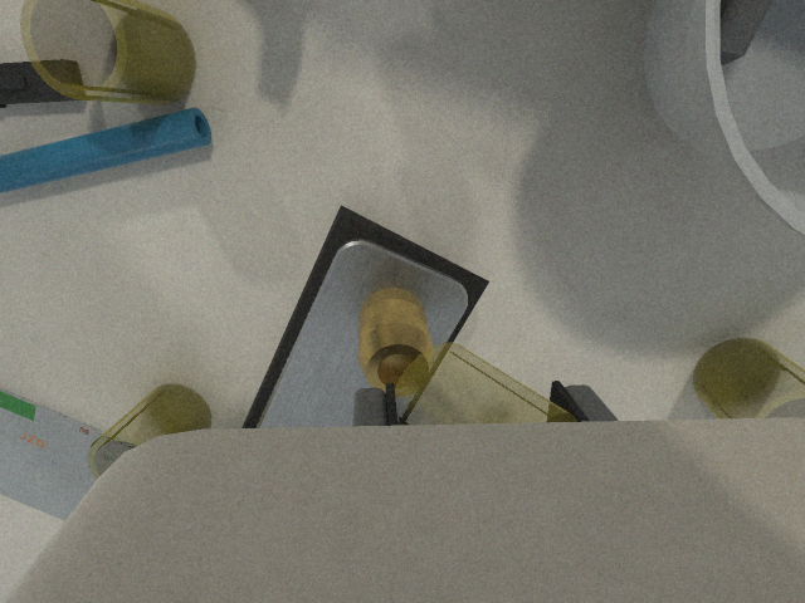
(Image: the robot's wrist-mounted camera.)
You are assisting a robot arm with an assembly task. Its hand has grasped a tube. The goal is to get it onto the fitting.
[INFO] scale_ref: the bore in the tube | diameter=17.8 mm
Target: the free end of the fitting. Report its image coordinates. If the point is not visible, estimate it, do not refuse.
[397, 371]
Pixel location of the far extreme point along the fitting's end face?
[401, 397]
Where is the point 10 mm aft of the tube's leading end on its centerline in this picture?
[465, 416]
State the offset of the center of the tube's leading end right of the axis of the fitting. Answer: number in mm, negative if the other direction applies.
6.4
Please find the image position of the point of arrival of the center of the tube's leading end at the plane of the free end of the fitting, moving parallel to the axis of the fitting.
[427, 371]
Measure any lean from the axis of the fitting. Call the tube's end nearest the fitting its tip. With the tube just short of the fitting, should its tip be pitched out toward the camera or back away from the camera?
Back away from the camera
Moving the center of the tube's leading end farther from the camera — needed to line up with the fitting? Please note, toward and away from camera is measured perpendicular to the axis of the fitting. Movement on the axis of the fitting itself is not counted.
no
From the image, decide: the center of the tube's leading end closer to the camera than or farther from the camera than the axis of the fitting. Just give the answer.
farther
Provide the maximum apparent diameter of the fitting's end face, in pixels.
63 px
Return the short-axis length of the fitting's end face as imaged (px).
53 px
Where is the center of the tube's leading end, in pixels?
[431, 390]
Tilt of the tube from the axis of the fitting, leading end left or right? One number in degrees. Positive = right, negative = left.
-34
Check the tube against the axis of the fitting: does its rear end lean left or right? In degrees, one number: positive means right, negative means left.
34
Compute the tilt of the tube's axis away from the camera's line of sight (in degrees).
55°
